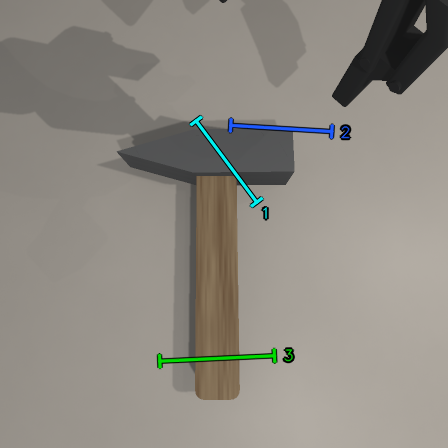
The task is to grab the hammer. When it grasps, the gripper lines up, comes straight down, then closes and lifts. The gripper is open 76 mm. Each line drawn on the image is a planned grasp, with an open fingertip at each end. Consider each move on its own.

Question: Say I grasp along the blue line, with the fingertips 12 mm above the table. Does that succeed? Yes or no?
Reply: No

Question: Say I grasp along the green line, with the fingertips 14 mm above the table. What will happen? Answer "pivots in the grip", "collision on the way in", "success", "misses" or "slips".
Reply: pivots in the grip
